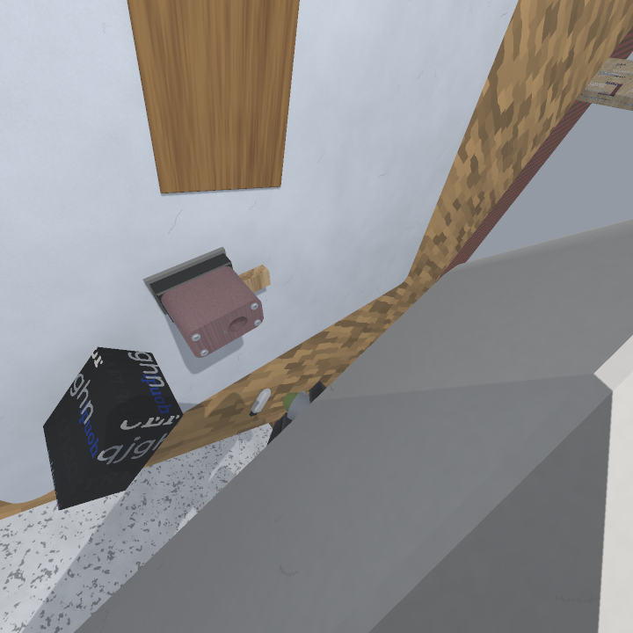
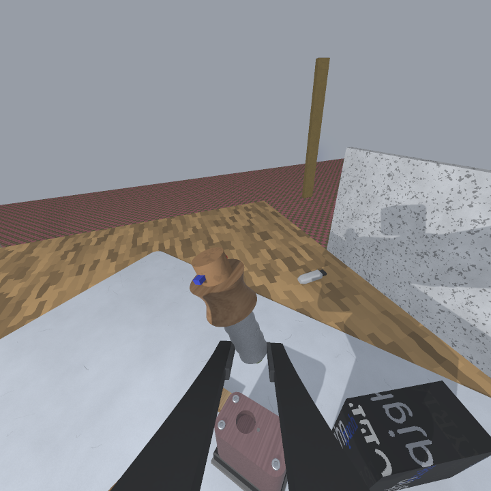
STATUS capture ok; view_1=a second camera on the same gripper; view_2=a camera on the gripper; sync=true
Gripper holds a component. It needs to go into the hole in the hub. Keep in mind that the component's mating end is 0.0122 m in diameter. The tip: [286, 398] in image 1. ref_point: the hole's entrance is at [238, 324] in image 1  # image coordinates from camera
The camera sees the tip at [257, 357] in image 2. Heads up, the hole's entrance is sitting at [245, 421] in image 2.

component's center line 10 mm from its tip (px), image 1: [300, 407]
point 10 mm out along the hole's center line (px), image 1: [246, 335]
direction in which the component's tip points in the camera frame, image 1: [-0.84, -0.39, 0.38]
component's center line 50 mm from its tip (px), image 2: [225, 292]
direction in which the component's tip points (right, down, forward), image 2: [0.33, 0.85, 0.42]
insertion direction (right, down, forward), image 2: [0.00, 0.88, 0.48]
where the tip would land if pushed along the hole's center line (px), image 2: [255, 406]
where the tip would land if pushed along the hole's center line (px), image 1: [238, 335]
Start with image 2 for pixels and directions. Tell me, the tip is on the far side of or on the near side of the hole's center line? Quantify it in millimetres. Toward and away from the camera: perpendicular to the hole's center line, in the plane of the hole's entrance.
far side, 9 mm
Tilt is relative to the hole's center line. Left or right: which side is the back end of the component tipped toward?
Left
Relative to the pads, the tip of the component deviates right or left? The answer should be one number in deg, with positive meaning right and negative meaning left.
+19
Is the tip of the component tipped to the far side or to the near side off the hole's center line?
near side
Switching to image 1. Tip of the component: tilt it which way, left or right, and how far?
19° to the right
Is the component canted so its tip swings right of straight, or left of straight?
Left
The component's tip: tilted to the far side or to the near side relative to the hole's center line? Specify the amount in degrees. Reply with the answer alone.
far side, 4 degrees
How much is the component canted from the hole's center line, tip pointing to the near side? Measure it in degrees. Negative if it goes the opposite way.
-4
